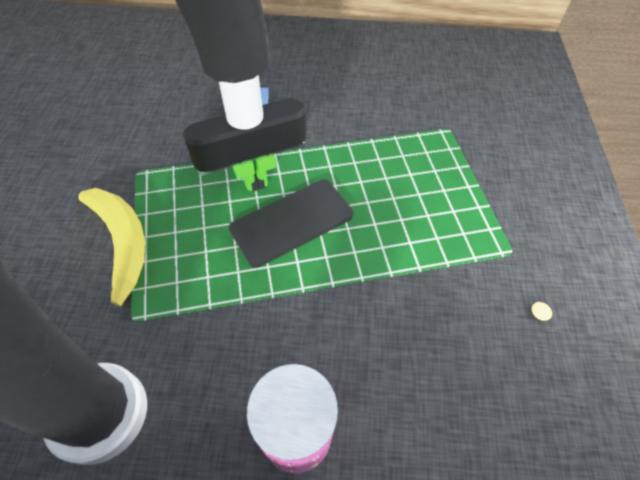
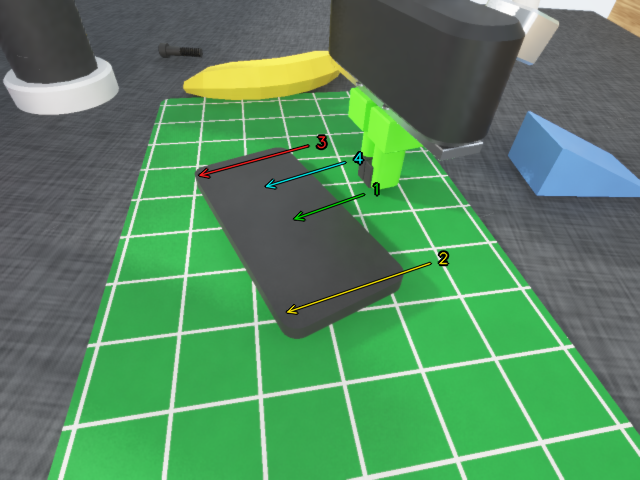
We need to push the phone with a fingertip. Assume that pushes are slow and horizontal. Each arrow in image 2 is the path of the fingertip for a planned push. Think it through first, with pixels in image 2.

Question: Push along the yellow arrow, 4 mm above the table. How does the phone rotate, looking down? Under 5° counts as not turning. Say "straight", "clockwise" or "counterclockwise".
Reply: Center of mass: [285, 220]
Path: [430, 263] to [287, 311]
Looking along the push, its line passes 63 mm left of the center of mass.
Pushing on the left turns it clockwise.
Answer: clockwise
